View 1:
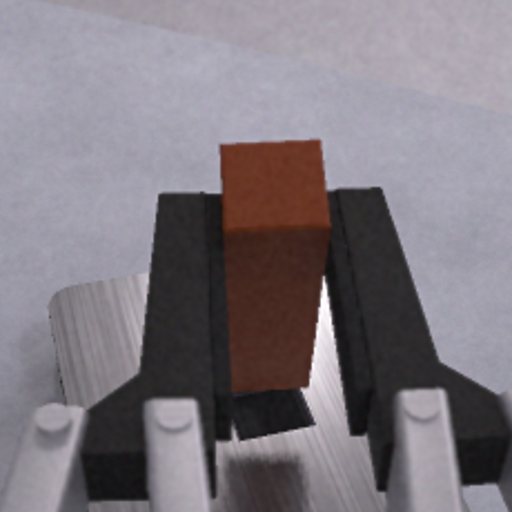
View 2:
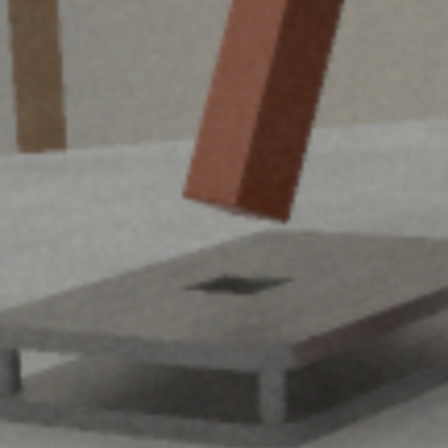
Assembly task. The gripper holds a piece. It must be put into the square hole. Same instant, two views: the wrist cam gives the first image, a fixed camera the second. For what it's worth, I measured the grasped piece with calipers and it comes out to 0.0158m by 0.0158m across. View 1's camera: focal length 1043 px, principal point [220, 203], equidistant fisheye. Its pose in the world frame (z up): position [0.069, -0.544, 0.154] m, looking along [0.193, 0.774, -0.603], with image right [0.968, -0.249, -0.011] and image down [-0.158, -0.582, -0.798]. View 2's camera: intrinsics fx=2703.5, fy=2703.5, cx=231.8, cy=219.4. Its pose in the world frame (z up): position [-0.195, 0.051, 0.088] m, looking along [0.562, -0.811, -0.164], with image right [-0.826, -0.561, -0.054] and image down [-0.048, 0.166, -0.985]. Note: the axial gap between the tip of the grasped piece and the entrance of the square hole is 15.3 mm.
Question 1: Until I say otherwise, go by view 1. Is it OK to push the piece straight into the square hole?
No. Tilt the piece's top 22° away from the viewer, pivoting on its tip. Roll it 13° anticlockwise, as seen from its top. Then slide it straight in.

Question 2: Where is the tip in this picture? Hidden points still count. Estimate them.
[267, 355]

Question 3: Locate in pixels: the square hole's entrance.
[266, 404]

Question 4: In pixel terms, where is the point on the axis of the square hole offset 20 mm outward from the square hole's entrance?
[268, 339]

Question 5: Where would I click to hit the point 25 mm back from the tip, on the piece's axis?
[269, 304]

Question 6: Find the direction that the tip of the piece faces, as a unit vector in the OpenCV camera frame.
[0.03, 0.51, 0.86]

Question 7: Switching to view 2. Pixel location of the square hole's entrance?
[239, 284]

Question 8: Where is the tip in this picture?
[234, 210]

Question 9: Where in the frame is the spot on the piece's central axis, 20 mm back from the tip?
[258, 116]

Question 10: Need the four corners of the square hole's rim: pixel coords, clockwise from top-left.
[184, 289], [228, 274], [293, 279], [249, 294]

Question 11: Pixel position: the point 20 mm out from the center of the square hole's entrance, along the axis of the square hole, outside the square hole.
[233, 188]

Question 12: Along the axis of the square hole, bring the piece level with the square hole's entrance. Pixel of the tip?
[238, 284]

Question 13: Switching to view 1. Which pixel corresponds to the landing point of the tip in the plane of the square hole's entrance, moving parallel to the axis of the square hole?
[266, 404]
